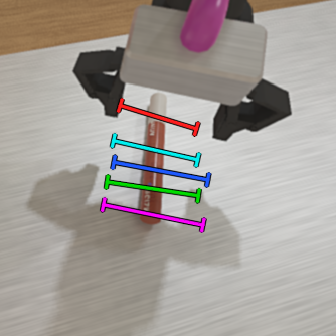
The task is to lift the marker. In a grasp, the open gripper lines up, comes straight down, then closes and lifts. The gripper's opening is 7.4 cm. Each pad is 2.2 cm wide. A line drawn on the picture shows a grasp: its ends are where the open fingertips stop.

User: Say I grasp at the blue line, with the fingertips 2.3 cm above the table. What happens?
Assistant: The fingers miss it, and close on air.
